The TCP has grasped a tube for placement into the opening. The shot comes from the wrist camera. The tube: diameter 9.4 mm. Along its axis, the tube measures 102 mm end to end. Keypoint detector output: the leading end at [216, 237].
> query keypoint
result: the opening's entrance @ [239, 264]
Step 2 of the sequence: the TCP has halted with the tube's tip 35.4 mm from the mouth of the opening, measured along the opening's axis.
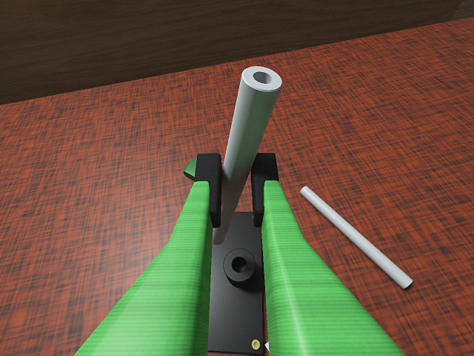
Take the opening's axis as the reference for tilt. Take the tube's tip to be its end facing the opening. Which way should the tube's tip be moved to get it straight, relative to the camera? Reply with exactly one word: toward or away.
toward
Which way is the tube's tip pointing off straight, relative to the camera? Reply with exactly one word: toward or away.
away
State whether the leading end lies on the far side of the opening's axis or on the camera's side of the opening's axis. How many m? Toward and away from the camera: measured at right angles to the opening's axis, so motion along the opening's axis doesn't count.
Far side, 0.009 m
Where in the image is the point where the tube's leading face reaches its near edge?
[219, 244]
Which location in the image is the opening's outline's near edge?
[241, 271]
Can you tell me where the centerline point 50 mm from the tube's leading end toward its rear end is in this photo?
[229, 194]
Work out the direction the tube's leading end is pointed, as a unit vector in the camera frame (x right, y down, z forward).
[-0.17, 0.56, 0.81]
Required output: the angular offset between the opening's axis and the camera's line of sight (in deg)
15°
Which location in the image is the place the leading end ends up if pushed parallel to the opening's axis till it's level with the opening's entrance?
[224, 255]
